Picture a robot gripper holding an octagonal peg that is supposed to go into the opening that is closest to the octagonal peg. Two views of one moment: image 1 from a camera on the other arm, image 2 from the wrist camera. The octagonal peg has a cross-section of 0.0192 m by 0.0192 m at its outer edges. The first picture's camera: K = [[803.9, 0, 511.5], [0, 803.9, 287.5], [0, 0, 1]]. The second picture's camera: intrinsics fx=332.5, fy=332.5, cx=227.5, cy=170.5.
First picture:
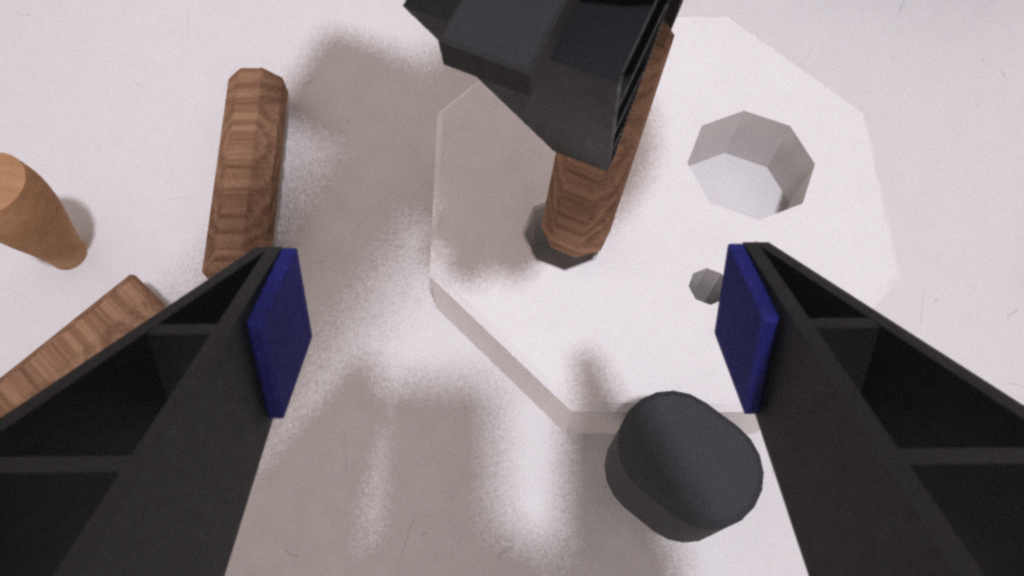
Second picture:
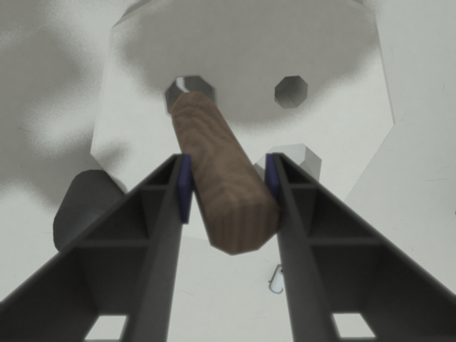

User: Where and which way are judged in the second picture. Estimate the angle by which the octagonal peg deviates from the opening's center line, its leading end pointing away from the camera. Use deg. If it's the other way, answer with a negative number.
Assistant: -1

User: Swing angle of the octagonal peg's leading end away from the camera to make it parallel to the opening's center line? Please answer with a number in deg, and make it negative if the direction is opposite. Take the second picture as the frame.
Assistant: 1

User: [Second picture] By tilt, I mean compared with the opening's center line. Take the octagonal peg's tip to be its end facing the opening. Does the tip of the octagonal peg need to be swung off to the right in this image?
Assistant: Yes.

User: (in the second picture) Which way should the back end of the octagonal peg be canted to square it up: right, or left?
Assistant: It should be canted left.

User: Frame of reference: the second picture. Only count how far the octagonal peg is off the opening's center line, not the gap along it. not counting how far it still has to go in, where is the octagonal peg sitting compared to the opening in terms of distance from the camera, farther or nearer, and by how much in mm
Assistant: farther, 3 mm
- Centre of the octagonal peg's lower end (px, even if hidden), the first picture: (575, 230)
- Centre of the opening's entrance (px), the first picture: (563, 232)
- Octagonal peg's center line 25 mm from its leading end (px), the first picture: (589, 178)
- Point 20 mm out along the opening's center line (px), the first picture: (568, 200)
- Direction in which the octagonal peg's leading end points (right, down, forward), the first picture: [-0.08, 0.51, 0.86]
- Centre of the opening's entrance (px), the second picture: (190, 101)
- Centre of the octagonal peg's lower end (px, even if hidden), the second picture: (192, 111)
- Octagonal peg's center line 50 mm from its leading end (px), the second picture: (220, 172)
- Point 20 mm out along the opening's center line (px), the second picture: (192, 120)
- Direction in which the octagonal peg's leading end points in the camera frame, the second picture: [-0.27, -0.54, 0.80]
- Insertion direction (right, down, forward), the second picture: [-0.12, -0.54, 0.83]
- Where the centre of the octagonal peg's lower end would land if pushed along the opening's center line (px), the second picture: (192, 108)
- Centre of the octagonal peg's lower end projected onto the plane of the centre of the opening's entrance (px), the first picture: (574, 236)

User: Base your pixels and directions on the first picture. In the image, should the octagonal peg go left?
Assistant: Yes

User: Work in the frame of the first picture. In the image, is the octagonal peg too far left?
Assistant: No
